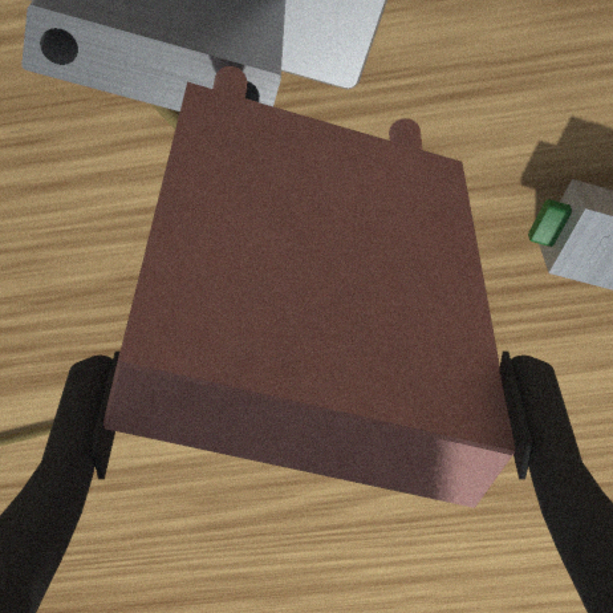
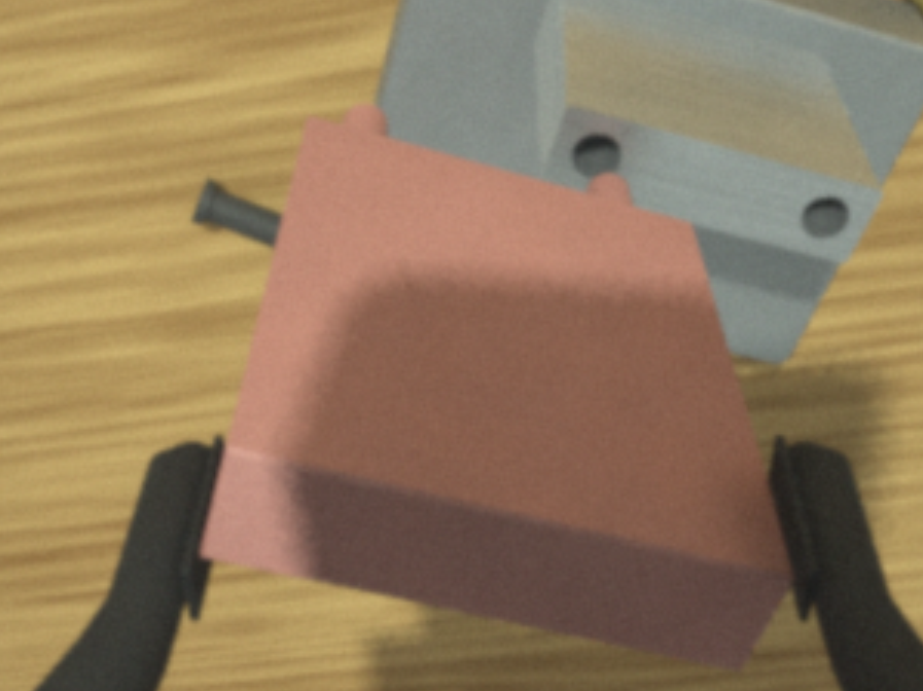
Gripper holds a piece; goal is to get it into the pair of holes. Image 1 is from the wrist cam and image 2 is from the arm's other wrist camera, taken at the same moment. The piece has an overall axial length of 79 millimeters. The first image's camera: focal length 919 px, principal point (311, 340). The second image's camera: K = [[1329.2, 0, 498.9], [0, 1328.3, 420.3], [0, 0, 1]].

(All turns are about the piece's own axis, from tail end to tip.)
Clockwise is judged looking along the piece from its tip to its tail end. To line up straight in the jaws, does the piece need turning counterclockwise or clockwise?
clockwise
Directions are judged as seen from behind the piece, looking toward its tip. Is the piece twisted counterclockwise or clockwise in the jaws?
clockwise
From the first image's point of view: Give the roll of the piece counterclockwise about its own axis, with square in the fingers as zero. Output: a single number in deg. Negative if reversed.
-17
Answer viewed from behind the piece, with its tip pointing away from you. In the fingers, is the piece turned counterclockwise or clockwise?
clockwise
